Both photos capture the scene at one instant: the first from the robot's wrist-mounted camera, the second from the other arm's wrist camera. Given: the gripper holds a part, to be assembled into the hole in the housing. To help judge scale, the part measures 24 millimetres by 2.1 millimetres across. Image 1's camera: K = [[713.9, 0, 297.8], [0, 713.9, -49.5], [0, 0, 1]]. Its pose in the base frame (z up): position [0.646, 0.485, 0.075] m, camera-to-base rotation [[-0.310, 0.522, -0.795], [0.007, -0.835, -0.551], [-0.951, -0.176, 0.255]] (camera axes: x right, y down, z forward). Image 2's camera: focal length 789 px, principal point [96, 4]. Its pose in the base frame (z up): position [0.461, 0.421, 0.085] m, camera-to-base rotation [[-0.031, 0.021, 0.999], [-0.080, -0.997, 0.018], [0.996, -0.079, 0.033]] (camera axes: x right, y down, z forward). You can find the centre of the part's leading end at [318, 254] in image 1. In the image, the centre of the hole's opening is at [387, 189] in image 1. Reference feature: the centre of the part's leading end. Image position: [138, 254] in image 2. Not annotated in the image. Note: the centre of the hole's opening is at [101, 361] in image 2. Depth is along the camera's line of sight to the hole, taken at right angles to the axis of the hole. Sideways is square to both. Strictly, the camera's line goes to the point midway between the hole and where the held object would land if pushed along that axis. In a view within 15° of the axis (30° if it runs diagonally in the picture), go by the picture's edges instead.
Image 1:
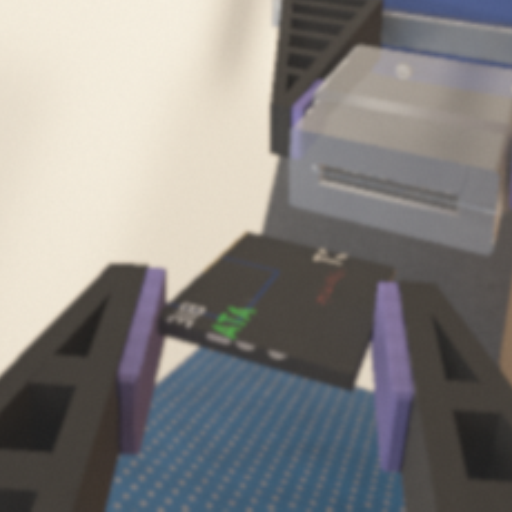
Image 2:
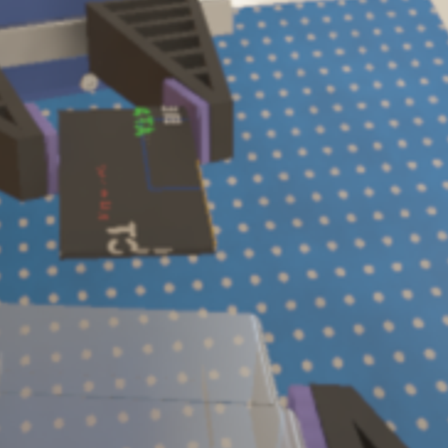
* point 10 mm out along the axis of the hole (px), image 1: [371, 219]
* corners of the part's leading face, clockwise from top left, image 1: [246, 230], [395, 266], [394, 280], [244, 243]
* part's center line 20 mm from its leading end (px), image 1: [280, 308]
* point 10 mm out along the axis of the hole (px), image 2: [103, 308]
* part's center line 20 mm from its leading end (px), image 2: [127, 158]
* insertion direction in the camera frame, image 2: [-0.03, 0.31, -0.95]
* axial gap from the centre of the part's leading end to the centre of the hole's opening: 22 mm
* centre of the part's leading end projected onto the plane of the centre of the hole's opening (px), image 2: [141, 362]
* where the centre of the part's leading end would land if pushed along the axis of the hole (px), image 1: [360, 182]
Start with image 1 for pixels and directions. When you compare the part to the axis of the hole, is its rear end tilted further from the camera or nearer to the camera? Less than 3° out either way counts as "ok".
nearer
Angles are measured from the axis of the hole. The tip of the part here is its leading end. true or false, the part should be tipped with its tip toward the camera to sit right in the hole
true
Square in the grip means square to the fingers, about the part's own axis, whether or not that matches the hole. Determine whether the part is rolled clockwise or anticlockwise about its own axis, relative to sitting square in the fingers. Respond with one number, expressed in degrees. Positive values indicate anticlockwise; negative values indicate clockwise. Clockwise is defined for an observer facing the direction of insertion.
-4.0
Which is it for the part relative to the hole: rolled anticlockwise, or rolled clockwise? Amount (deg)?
1.2° clockwise
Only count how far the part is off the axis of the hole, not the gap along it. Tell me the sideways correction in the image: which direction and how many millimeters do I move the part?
Right, 5 mm
